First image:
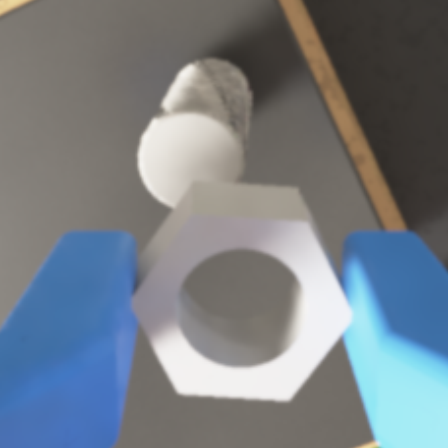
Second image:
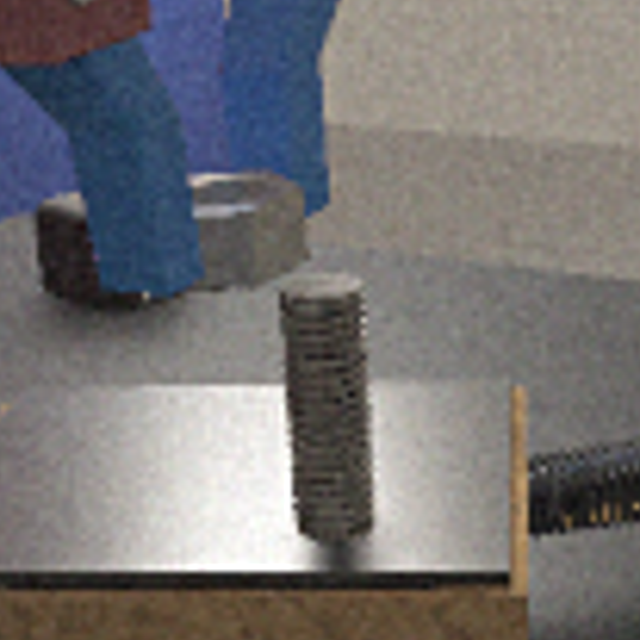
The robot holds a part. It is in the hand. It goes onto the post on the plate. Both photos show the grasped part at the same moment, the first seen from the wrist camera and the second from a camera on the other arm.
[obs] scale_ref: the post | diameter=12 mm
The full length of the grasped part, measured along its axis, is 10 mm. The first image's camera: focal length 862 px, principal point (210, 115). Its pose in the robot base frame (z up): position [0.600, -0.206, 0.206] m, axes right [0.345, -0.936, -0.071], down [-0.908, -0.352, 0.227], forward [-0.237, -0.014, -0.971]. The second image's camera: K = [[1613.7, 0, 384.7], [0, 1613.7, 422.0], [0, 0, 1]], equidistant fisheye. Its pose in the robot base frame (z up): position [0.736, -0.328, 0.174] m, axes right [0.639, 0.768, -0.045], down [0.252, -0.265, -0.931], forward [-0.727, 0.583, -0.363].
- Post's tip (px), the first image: (190, 162)
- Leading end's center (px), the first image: (238, 266)
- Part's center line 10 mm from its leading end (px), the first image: (241, 308)
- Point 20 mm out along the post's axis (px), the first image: (169, 225)
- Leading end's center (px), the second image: (227, 267)
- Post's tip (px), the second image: (320, 284)
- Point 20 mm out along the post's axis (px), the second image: (312, 135)
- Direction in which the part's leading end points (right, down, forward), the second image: [0.10, 0.91, 0.41]
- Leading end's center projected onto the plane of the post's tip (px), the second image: (229, 287)
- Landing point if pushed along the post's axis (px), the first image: (239, 256)

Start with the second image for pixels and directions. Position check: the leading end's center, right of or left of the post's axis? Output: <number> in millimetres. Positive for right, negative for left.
-12

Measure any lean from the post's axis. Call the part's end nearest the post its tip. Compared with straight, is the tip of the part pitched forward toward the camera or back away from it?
The tip is pitched back away from the camera.

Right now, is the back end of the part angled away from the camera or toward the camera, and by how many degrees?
Toward the camera, 3 degrees

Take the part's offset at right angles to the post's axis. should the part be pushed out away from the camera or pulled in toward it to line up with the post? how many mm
pulled in toward the camera, 2 mm

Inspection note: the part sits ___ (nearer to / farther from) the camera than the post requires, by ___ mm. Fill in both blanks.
Farther from, 2 mm

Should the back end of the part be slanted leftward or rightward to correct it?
It should be slanted rightward.

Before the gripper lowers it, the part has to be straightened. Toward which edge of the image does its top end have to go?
Right
